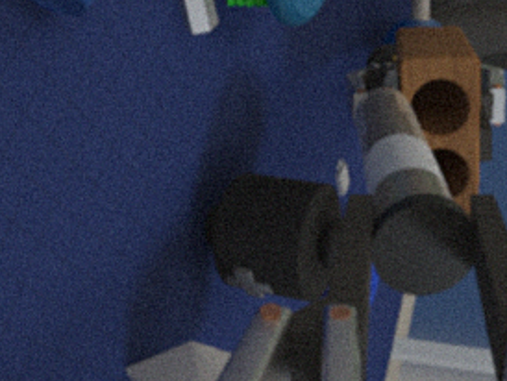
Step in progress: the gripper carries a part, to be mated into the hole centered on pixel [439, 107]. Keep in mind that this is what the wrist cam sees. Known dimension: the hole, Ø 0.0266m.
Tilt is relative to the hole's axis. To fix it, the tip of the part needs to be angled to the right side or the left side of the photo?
It needs to be angled to the right side.
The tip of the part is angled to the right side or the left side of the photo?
It is angled to the left side.
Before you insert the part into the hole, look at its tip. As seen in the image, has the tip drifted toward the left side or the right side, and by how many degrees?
The left side, 6 degrees
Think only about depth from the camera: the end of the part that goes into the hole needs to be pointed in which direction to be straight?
Away from the camera
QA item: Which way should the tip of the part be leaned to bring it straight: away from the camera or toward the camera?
The tip should be leaned 2° away from the camera.
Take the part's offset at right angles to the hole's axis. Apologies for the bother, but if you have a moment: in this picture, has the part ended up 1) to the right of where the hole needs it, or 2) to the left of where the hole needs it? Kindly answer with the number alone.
2
